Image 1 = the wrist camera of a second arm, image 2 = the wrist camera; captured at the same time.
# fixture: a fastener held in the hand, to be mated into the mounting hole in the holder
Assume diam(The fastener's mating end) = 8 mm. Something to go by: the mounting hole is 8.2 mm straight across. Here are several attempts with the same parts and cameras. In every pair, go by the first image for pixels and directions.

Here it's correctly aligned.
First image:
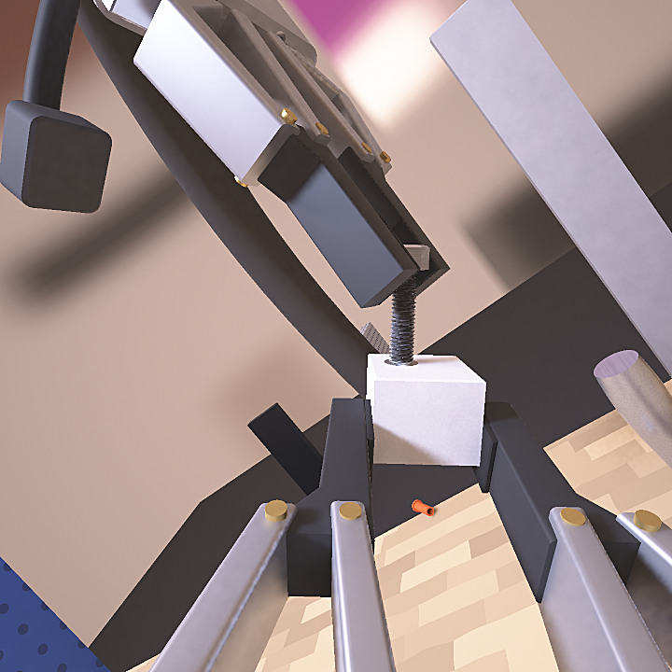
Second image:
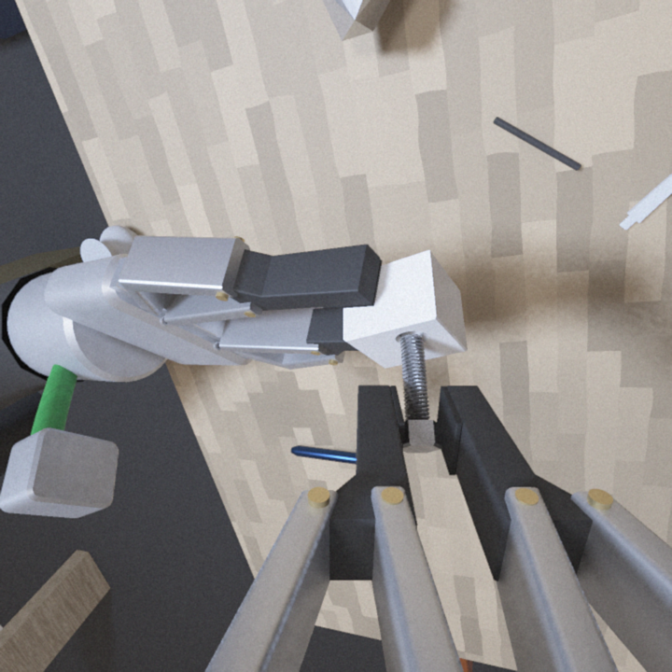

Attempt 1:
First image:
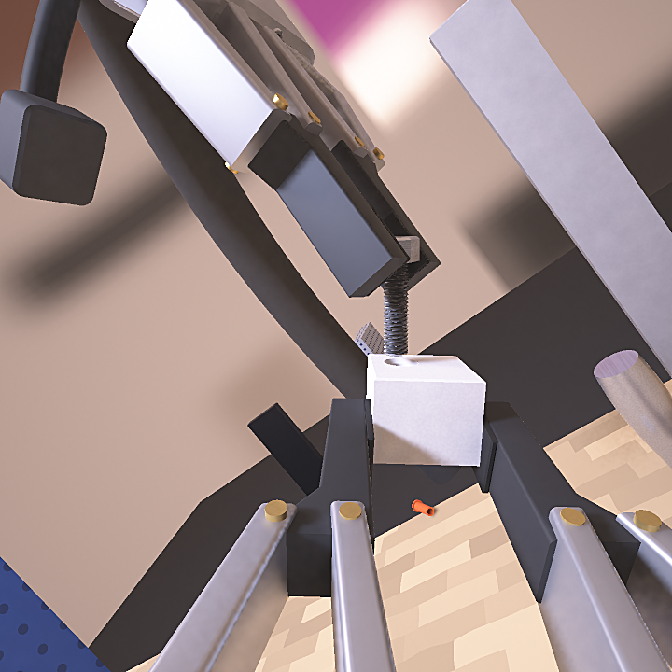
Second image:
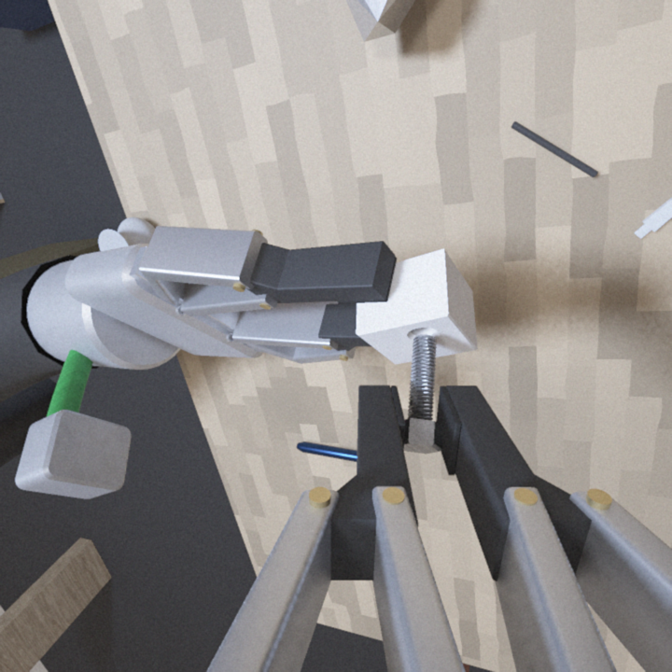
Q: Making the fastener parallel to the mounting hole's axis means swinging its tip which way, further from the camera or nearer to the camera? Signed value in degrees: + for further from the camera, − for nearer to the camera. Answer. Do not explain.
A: -5
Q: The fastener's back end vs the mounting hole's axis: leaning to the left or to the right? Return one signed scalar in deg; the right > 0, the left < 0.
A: -2

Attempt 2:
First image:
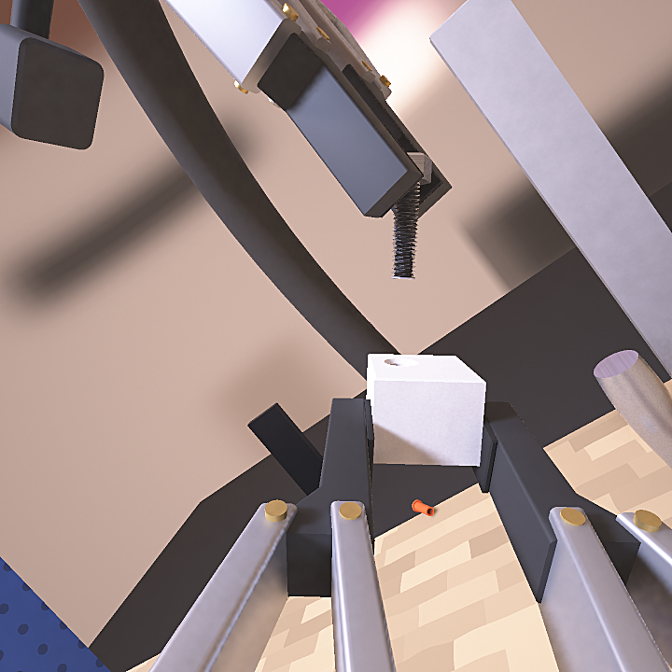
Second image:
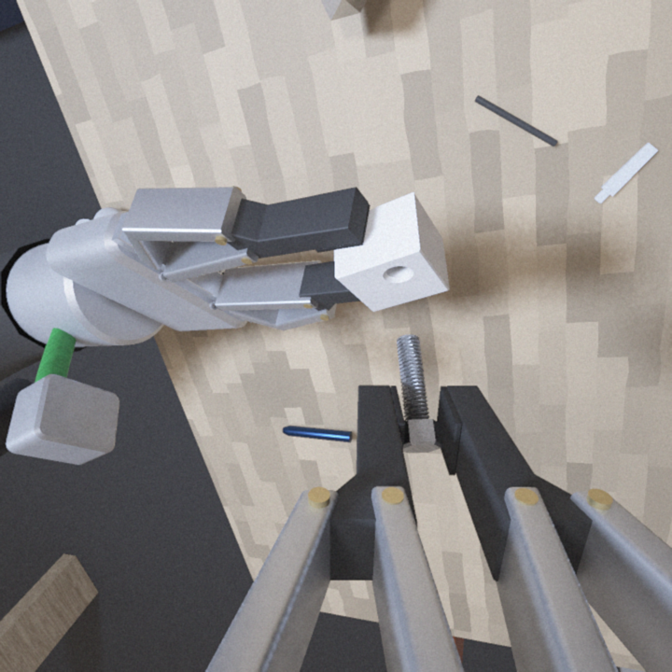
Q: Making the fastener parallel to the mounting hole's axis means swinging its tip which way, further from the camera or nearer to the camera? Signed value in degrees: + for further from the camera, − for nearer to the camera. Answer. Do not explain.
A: 1
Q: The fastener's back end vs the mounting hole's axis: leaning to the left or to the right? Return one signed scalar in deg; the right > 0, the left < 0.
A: 0

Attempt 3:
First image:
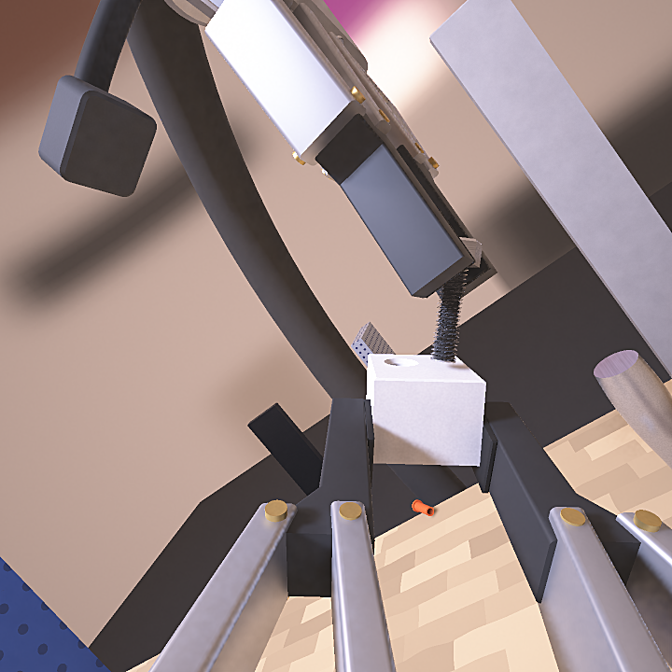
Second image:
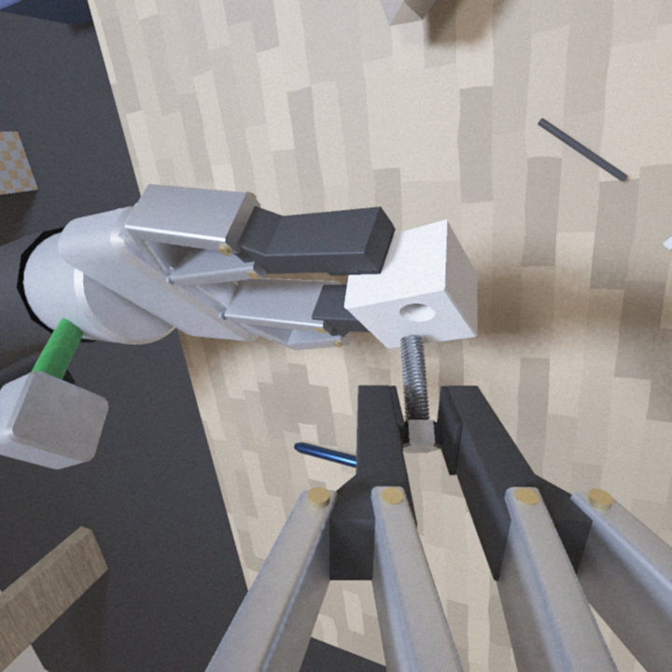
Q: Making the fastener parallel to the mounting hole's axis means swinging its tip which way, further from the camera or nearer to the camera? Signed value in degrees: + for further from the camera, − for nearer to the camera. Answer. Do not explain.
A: 6
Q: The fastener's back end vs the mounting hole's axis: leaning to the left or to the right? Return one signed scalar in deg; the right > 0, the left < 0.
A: 4

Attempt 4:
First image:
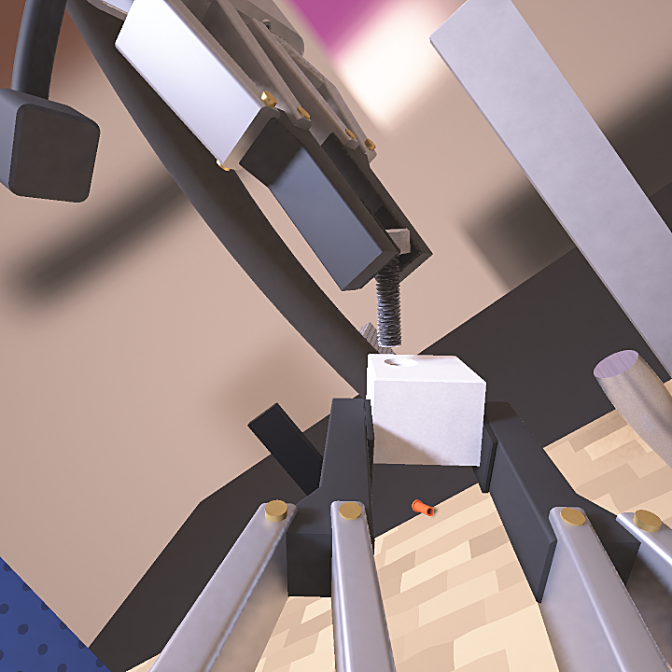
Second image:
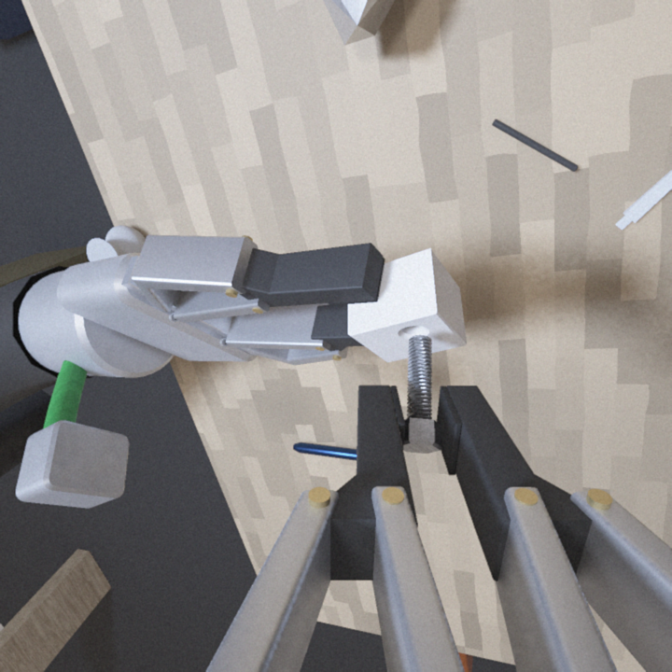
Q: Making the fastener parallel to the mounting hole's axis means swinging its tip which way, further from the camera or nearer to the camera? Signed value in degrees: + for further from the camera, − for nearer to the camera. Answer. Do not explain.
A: -4
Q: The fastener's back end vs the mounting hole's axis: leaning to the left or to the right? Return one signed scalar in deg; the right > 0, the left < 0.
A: -4
